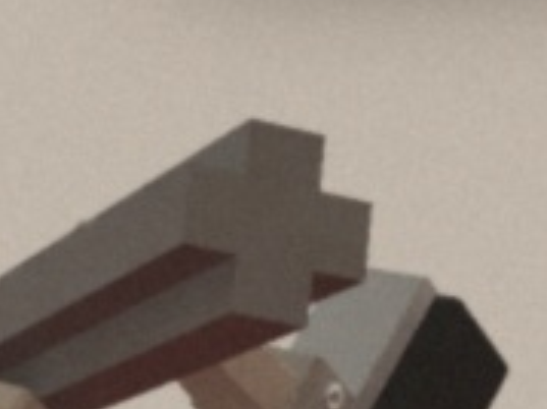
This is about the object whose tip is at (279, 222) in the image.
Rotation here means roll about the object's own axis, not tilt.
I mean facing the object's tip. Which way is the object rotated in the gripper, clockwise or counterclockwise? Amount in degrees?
counterclockwise, 25°

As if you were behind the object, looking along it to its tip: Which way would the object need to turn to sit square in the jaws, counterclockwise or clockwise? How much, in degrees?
counterclockwise, 25°

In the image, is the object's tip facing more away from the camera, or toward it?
toward

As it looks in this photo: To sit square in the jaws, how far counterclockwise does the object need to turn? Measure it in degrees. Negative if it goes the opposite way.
-25

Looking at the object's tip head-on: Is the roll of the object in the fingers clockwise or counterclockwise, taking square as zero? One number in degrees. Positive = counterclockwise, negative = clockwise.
25
